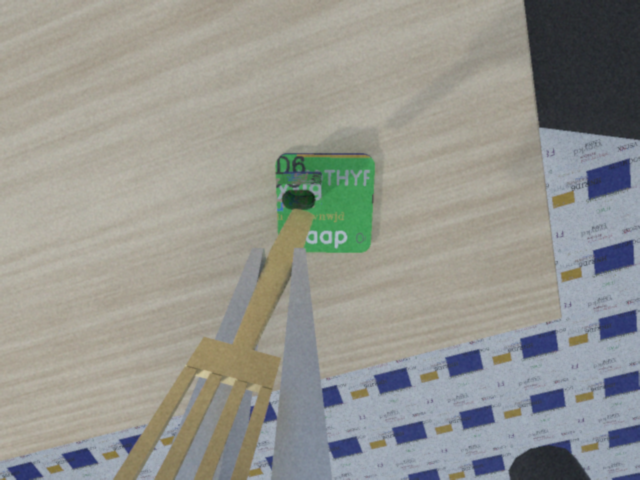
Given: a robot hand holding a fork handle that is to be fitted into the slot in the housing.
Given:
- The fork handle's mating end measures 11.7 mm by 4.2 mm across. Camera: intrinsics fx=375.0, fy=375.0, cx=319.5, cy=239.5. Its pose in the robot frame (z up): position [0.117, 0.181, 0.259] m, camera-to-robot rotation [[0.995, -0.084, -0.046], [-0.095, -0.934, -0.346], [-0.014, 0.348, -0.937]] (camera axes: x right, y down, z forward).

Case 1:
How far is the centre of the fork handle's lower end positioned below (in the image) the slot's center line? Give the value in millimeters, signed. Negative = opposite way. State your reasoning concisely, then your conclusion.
Leading end at (303, 212), slot at (298, 199)
Gap along the axis ≈ 20.5 mm
Pushed straight in, it lands at (305, 202)
Its miss has a component of 3.0 px down in the image
Scale that way ≈ 1.71 px/mm
Offset = 3.0 / 1.71 = 1.8 mm
=> +1.8
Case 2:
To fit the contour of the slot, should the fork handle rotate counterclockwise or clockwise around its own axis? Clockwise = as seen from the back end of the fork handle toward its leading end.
Counterclockwise
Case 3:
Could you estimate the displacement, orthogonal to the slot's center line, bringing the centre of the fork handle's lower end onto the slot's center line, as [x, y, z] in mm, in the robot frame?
[-3.6, 2.1, 0.0]
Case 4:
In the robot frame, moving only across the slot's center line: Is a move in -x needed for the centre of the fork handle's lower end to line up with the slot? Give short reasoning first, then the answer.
Move right ≈ -3.8 mm, along [1.00, -0.10, 0.00]
Move down in the image ≈ -1.7 mm, along [-0.10, -1.00, 0.00]
x: -3.8 × 1.0 + -1.7 × -0.1 = -3.6 mm
=> Yes
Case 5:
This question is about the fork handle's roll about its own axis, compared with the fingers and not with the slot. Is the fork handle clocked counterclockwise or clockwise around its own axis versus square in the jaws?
Clockwise
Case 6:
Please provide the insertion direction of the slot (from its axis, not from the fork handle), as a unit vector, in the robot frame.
[0.00, 0.00, -1.00]
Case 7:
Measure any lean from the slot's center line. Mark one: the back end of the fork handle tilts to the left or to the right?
left
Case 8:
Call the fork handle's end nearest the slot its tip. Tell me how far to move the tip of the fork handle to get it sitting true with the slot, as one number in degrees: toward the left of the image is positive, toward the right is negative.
4°
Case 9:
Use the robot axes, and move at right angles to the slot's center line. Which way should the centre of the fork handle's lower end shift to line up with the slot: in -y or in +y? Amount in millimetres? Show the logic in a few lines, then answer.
Move right ≈ -3.8 mm, along [1.00, -0.10, 0.00]
Move down in the image ≈ -1.7 mm, along [-0.10, -1.00, 0.00]
y: -3.8 × -0.1 + -1.7 × -1.0 = 2.1 mm
=> 2.1 mm +y
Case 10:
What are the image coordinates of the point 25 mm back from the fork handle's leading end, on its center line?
(296, 227)
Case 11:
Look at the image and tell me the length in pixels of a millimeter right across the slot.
1.8
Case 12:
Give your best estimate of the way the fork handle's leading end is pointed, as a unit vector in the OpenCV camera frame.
[0.08, -0.34, 0.94]
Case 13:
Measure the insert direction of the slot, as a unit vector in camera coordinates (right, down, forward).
[0.01, -0.35, 0.94]
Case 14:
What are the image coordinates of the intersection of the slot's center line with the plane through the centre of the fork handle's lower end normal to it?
(296, 209)
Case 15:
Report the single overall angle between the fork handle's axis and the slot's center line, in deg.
4
